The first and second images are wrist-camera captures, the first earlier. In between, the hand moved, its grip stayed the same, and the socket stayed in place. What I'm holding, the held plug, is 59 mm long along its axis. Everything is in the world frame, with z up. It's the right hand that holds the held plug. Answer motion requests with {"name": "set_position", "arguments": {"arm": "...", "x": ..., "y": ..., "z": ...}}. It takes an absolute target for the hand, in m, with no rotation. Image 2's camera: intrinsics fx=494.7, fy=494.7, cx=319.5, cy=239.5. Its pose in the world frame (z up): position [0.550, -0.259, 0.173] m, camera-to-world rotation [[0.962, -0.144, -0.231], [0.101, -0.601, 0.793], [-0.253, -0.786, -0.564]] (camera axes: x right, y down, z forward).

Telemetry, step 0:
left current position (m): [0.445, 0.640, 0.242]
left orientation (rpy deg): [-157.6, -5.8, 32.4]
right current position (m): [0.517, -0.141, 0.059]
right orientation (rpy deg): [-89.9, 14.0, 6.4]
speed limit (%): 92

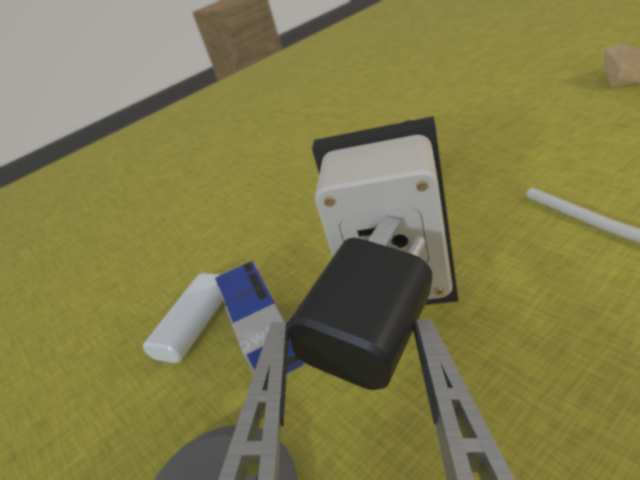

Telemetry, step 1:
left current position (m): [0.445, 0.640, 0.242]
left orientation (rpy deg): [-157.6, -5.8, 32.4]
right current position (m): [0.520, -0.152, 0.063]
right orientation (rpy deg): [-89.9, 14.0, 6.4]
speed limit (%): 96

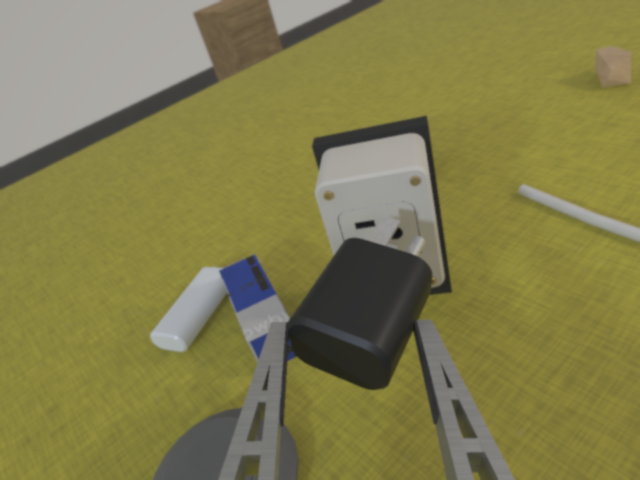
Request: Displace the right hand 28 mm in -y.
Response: {"name": "set_position", "arguments": {"arm": "right", "x": 0.520, "y": -0.180, "z": 0.063}}

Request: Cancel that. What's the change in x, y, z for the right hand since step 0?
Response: [0.003, -0.011, 0.004]

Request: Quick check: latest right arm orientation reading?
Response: [-89.9, 14.0, 6.4]
